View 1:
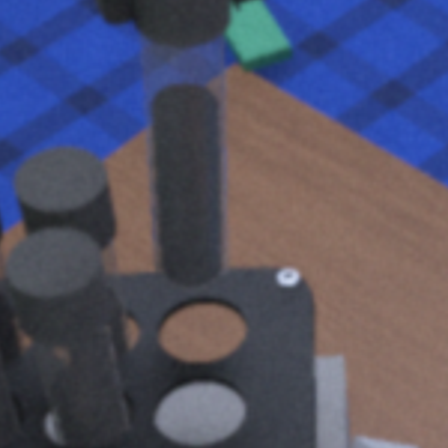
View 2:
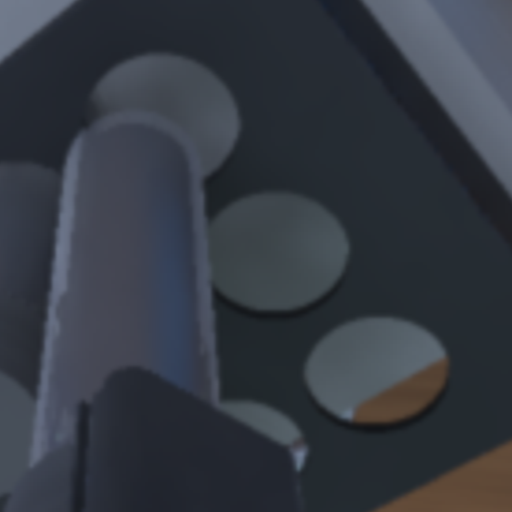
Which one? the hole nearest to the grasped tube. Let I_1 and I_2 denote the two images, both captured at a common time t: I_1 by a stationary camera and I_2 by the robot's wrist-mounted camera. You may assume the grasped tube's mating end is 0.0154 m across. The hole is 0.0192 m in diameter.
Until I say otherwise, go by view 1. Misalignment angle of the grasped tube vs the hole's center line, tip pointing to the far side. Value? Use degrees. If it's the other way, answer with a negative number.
1

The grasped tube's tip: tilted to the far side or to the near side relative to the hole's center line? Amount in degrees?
far side, 1°

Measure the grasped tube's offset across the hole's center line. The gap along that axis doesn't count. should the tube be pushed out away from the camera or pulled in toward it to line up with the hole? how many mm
pulled in toward the camera, 3 mm

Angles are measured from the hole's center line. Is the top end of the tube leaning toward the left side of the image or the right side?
Right side

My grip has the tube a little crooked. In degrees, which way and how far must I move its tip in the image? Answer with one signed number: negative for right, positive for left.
-5°
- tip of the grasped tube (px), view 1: (191, 269)
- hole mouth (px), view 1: (202, 328)
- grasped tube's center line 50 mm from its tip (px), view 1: (184, 76)
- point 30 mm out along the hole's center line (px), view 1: (185, 223)
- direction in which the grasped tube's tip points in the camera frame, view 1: [-0.05, 0.53, 0.85]
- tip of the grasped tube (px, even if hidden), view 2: (133, 170)
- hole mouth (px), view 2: (160, 127)
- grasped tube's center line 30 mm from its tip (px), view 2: (130, 303)
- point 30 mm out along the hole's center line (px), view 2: (141, 252)
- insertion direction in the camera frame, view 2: [0.14, -0.57, 0.81]
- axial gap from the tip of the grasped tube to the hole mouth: 15 mm
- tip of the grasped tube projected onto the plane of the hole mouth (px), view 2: (143, 114)
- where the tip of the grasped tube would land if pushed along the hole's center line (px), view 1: (199, 319)

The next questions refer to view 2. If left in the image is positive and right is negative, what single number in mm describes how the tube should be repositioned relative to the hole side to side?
-2 mm

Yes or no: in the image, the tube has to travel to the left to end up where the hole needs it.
No
